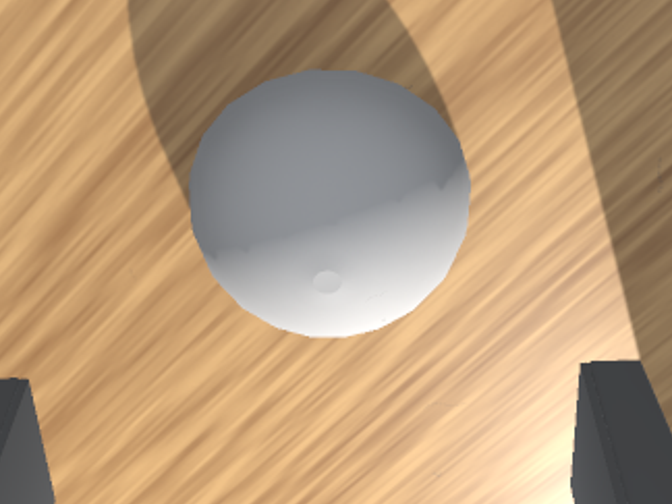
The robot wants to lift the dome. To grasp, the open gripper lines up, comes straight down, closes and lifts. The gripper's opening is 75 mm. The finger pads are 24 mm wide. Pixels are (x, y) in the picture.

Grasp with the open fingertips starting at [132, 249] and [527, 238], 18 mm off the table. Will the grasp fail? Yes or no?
Yes
